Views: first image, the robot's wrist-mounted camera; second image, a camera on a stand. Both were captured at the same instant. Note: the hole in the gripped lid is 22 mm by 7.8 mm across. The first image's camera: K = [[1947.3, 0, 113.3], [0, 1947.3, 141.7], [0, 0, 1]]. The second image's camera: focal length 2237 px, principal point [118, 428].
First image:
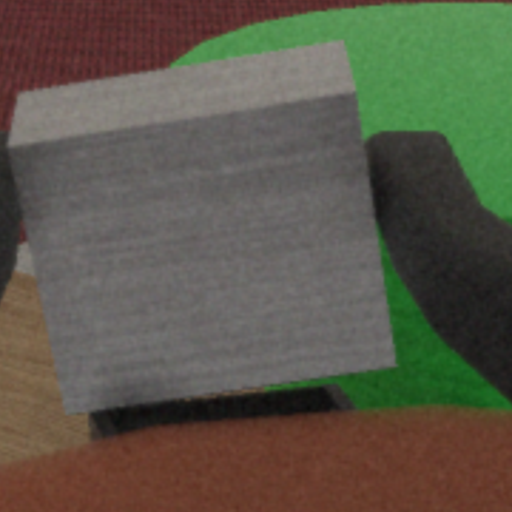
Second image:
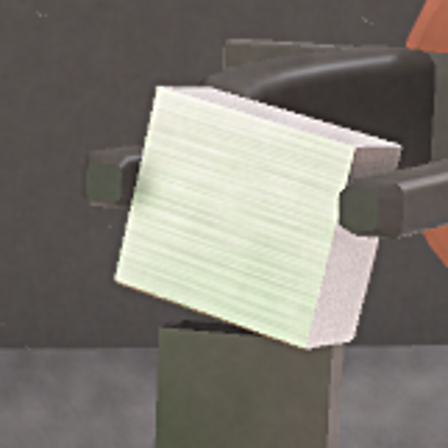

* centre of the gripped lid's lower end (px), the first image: [228, 358]
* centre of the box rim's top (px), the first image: [226, 413]
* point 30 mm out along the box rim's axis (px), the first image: [234, 40]
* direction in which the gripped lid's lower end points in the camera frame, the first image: [0.18, 0.92, 0.36]
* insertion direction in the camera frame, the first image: [0.00, 0.95, 0.32]
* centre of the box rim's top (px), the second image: [251, 330]
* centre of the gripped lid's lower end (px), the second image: [232, 312]
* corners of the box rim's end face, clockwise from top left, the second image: [159, 327], [174, 318], [344, 333], [332, 343]
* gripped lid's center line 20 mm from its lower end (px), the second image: [273, 140]
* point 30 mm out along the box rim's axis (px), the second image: [264, 68]
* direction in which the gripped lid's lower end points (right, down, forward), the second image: [-0.21, 0.94, 0.27]
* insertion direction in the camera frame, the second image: [-0.03, 0.97, 0.23]
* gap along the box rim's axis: 2.7 mm
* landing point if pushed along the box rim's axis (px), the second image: [231, 335]
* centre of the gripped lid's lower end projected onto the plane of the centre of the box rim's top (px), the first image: [227, 389]
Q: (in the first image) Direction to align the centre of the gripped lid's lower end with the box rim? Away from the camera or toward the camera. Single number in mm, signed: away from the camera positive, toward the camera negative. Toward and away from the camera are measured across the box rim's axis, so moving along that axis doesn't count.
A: -4.3
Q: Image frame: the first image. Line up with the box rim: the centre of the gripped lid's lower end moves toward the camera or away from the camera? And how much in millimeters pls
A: toward, 4.3 mm
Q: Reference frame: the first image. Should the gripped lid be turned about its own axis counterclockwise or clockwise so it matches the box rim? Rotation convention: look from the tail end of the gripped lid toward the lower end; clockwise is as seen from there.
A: counterclockwise
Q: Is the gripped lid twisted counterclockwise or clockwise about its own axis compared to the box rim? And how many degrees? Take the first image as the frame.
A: clockwise, 16 degrees
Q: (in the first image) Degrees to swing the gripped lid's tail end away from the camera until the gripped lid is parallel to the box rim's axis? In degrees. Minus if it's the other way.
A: 4
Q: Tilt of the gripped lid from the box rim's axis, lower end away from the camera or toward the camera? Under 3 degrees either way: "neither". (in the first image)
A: away
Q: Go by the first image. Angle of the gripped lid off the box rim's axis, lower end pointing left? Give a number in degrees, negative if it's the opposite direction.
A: -10
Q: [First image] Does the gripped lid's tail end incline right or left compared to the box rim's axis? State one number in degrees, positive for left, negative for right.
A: 10
